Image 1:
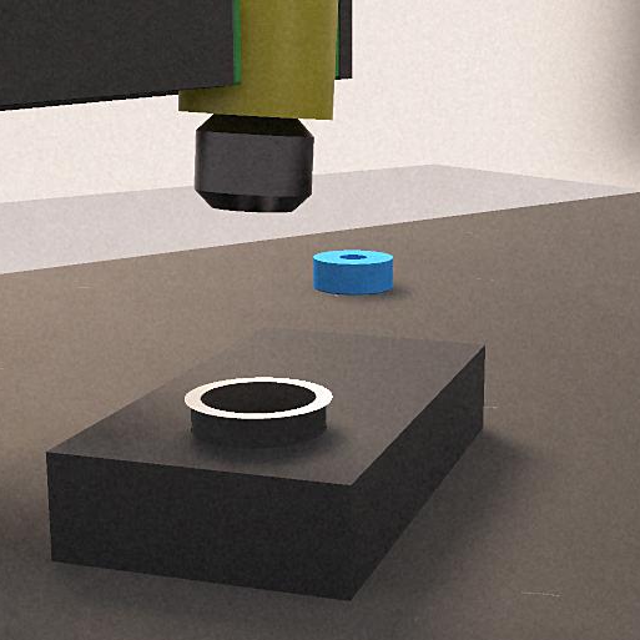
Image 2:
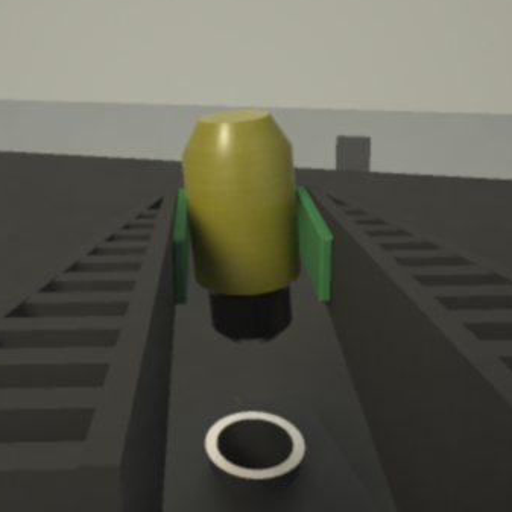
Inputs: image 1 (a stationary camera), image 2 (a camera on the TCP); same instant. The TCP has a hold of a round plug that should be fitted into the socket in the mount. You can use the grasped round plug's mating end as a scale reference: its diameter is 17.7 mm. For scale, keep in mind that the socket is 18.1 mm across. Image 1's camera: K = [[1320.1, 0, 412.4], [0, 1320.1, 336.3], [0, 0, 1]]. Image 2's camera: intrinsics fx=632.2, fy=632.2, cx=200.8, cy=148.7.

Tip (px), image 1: [252, 208]
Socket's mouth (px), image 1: [258, 397]
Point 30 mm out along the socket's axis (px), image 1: [256, 206]
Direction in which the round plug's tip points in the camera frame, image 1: [-0.06, 0.98, 0.17]
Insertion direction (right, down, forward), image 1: [-0.01, 0.97, 0.23]
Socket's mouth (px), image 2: [254, 442]
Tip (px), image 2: [252, 330]
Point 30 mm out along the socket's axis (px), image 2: [254, 325]
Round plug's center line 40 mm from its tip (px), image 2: [237, 155]
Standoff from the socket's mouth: 29.4 mm
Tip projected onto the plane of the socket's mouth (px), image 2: [252, 445]
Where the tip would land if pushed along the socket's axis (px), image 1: [255, 395]
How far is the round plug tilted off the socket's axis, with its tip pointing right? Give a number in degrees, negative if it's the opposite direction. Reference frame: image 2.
5
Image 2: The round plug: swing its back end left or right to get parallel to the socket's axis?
Right
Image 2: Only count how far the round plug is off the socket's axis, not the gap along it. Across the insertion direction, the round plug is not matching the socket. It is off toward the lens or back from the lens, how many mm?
Toward the lens, 1.1 mm.
